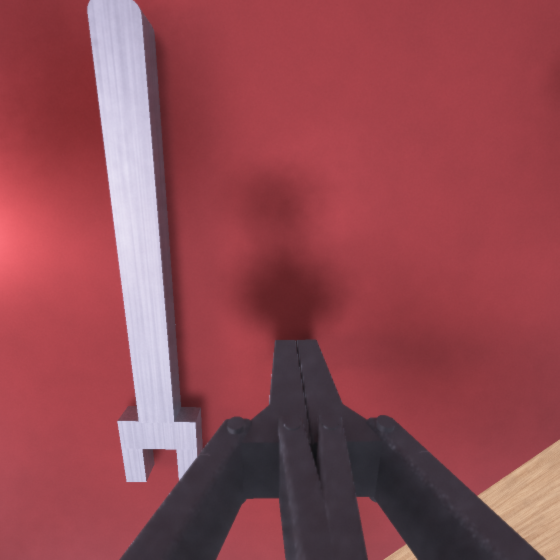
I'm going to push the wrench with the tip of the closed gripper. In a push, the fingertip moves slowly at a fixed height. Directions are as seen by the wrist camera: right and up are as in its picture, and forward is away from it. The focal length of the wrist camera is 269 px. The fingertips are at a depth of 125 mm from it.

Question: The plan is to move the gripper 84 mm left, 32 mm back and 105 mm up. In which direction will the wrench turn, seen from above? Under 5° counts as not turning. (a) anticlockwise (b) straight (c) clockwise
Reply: a

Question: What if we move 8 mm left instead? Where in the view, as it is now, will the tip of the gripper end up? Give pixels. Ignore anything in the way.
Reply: [278, 358]
